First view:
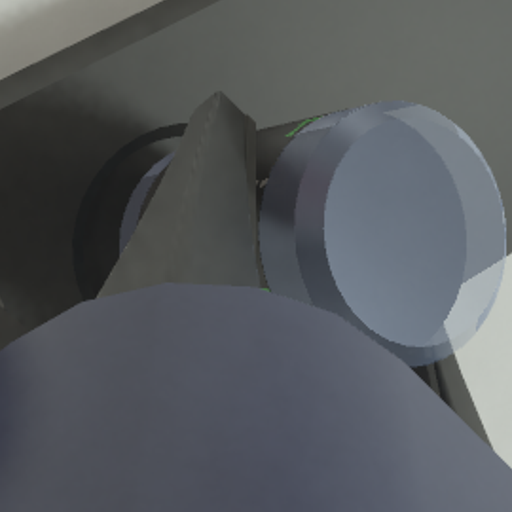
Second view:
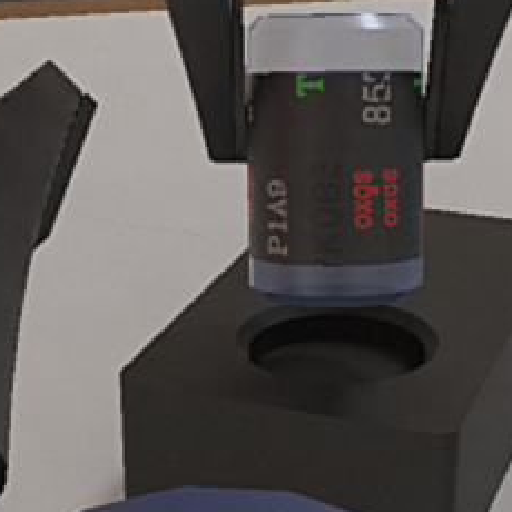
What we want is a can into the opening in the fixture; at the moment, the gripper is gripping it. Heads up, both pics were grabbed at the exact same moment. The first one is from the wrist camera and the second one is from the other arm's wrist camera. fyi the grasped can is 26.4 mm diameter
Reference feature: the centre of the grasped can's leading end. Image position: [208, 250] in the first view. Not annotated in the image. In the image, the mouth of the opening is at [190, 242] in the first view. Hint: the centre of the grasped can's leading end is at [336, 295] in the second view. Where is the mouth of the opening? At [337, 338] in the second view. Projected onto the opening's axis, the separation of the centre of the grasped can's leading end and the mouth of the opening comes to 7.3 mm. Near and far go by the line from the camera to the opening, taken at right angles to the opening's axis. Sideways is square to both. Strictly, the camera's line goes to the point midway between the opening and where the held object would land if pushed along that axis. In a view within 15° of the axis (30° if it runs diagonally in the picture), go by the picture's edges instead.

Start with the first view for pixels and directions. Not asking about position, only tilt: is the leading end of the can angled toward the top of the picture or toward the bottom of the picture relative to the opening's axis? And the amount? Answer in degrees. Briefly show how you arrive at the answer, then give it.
Leading end at [208, 250]
30 mm back along its center line: [347, 237]
If it were straight, that would be at [308, 294]
The difference has a component of 67.9 px toward the top of the picture
At about 9.58 px/mm, that's 67.9 / 9.58 = 7.1 mm
Its tail end leans asin(7.1 / 30) = 14° that way, so its leading end points toward the bottom of the picture
Answer: 14° down

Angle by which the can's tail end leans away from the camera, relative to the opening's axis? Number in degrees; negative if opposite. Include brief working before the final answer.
Leading end at [208, 250]
30 mm back along its center line: [347, 237]
If it were straight, that would be at [308, 294]
The difference has a component of 17.4 px further from the camera
At about 8.53 px/mm, that's 17.4 / 8.53 = 2.0 mm
Its tail end leans asin(2.0 / 30) = 4° that way, so its leading end points nearer to the camera
Answer: 4
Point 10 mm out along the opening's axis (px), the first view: [217, 254]
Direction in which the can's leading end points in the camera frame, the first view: [-0.52, 0.13, 0.84]
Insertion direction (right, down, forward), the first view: [-0.38, -0.06, 0.92]
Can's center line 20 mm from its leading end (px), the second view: [335, 163]
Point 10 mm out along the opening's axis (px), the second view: [338, 279]
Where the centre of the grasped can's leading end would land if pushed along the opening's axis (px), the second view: [335, 338]
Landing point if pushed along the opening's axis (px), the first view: [188, 241]

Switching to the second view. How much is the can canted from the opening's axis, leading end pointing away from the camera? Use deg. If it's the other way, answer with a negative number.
-14

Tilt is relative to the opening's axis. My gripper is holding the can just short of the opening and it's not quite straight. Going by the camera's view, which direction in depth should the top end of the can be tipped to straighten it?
Toward the camera

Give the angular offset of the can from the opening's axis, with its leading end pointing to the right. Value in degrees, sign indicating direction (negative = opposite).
1
